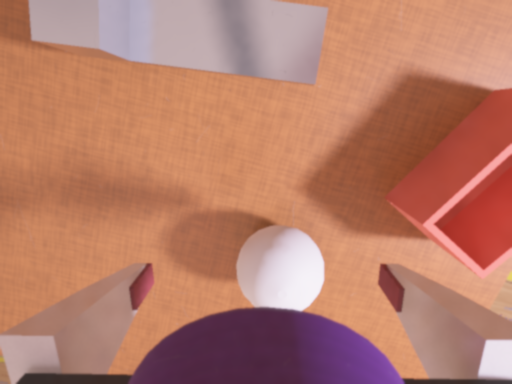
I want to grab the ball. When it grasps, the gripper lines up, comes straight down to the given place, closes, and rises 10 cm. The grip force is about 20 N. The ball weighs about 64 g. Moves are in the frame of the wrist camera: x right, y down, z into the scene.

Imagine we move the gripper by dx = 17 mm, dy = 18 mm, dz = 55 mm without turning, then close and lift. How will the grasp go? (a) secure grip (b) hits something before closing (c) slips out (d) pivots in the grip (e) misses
a

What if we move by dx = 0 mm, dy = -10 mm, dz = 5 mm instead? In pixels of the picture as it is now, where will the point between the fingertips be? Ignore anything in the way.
(264, 251)

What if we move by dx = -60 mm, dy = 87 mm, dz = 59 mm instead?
(174, 375)
